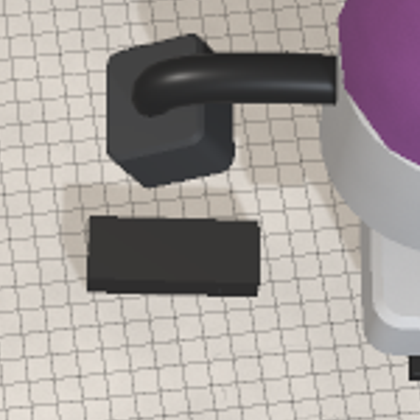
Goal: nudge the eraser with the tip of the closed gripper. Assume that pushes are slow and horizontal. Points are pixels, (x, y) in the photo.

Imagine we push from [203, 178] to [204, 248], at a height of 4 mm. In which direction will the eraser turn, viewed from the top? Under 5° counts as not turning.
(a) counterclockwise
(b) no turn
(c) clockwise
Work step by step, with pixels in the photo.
In the photo, it goes mostly down.
The center of mass is at [173, 256].
The push's line passes right of the center of mass.
Pushing down, right of the center of mass, turns it clockwise.
Answer: c
